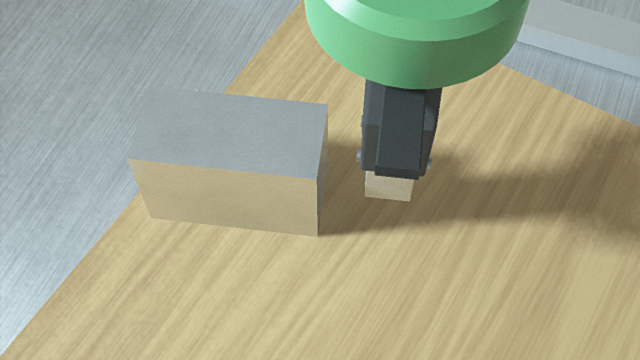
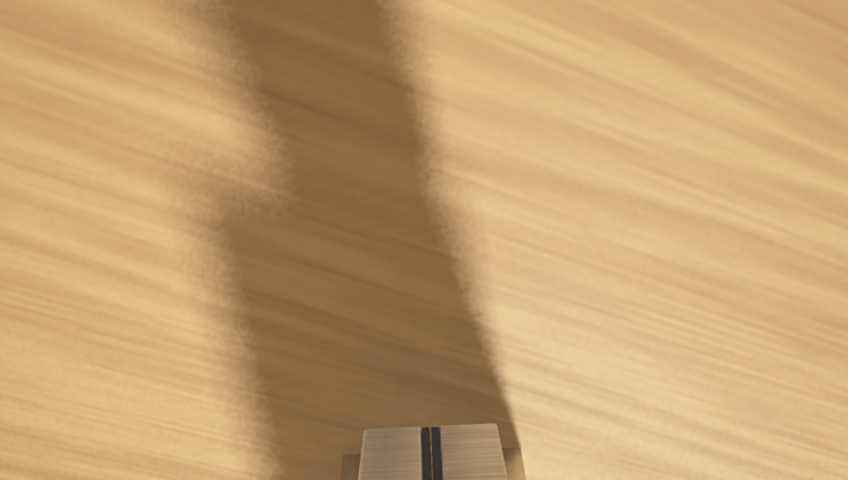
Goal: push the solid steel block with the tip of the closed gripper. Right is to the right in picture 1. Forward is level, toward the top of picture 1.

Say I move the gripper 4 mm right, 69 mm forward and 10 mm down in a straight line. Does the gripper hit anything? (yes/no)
no
